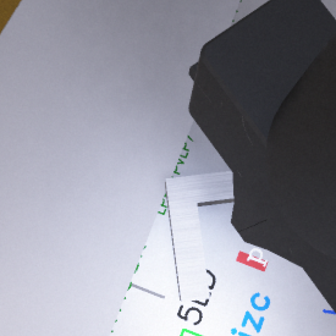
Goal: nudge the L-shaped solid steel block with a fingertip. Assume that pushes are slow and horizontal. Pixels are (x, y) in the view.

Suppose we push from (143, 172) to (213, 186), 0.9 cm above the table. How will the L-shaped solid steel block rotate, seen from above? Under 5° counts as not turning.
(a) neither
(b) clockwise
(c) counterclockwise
b
